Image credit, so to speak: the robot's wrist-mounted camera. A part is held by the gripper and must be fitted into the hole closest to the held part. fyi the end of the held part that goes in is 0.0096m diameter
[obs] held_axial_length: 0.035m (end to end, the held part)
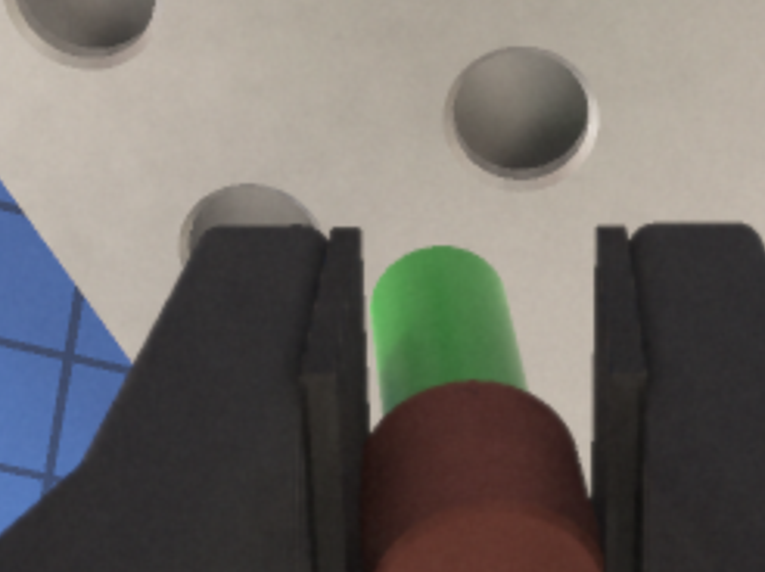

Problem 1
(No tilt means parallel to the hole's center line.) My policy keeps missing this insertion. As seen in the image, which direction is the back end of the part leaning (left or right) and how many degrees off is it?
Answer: Right, 6.4 degrees
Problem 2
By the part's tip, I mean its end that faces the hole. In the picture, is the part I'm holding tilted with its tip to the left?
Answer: Yes
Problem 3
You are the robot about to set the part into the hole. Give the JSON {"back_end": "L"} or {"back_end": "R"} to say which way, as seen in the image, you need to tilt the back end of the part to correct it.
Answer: {"back_end": "L"}
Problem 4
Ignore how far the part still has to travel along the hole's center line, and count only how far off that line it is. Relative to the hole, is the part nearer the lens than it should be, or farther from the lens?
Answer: Farther
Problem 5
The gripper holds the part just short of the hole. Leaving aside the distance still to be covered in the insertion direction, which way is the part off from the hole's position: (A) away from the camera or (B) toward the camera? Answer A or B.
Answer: A
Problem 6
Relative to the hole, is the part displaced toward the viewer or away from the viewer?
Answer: Away from the viewer
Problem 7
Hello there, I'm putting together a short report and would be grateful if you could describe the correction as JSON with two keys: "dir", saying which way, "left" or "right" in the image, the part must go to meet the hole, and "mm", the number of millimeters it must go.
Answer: {"dir": "right", "mm": 5.7}
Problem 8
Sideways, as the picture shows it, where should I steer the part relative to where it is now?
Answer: Further right
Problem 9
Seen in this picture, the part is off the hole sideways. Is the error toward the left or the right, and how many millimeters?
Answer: Toward the left, 5.7 mm
